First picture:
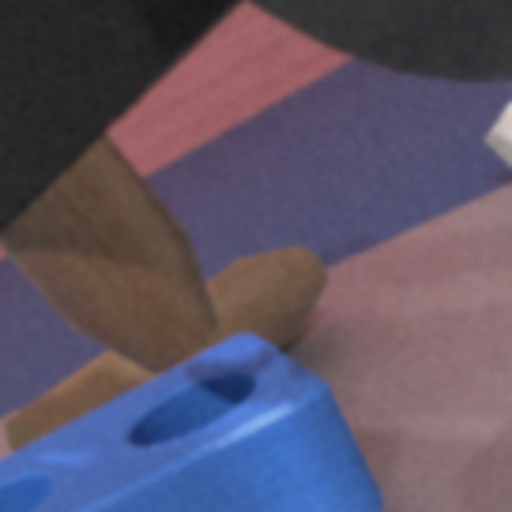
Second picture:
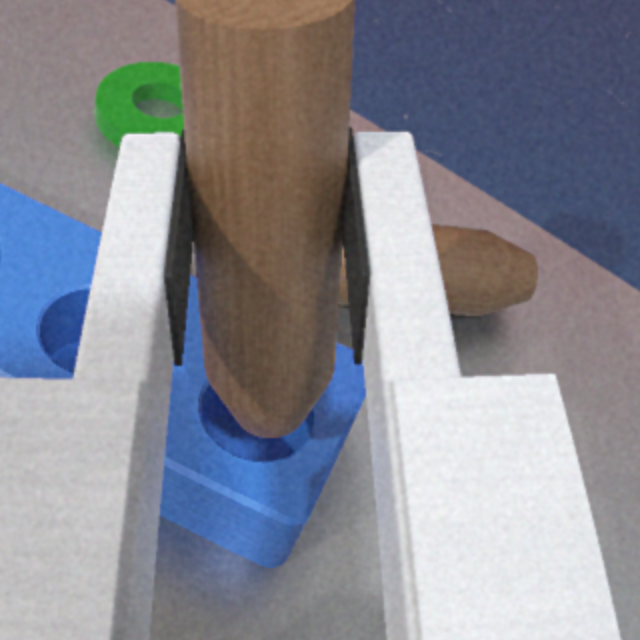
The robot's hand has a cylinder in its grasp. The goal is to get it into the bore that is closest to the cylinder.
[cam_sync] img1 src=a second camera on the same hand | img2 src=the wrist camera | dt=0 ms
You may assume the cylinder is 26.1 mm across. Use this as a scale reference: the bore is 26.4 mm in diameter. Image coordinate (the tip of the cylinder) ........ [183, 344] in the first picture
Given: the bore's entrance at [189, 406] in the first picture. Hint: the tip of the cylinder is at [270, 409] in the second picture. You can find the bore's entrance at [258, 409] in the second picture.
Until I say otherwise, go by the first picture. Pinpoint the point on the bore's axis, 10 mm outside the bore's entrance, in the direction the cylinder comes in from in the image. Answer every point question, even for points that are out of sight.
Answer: [165, 362]
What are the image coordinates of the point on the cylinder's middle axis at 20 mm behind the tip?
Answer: [113, 262]
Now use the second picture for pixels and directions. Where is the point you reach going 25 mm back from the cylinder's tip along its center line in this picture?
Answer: [269, 329]
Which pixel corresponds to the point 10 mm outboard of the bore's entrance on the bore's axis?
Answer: [266, 385]
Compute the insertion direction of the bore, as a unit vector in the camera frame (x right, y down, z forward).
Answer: [-0.18, 0.71, 0.68]
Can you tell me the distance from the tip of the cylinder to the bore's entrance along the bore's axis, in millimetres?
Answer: 14
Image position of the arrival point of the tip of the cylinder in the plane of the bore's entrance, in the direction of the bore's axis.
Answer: [258, 442]
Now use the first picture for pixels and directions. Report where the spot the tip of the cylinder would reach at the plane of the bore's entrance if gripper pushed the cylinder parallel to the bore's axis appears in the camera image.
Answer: [216, 408]
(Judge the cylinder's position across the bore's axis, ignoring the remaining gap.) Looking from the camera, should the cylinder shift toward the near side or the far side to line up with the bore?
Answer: Far side
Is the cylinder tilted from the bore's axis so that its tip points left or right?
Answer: Right
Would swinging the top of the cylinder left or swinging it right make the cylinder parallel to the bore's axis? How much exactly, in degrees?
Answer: 12° right
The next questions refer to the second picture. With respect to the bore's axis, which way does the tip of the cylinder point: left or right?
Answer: Right
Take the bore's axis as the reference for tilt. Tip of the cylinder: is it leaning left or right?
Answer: Right.
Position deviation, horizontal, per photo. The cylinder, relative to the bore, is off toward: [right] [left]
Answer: Right
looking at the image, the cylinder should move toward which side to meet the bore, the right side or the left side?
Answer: the left side
